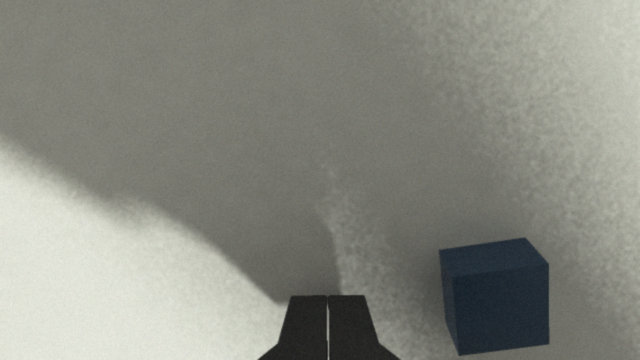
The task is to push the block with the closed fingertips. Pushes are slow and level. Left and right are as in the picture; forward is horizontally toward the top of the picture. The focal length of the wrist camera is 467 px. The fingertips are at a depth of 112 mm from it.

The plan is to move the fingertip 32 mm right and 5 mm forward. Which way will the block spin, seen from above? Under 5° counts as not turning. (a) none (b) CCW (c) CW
a
